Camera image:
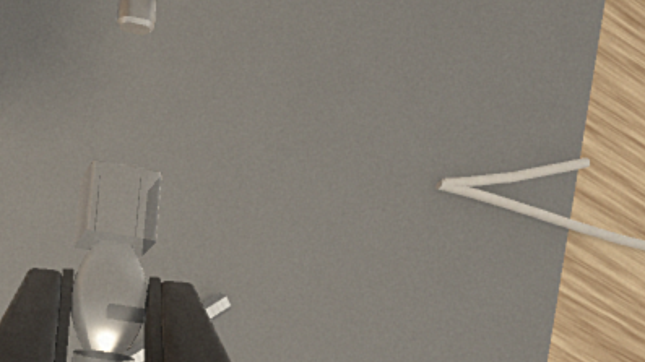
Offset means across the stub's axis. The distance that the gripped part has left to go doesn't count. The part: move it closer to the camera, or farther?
Closer

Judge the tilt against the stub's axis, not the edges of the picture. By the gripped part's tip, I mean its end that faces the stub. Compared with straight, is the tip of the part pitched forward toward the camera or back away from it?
The tip is pitched forward toward the camera.

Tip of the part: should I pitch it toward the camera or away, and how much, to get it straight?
Away, 2°

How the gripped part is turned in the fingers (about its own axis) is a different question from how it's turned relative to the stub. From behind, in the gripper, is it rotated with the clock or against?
with
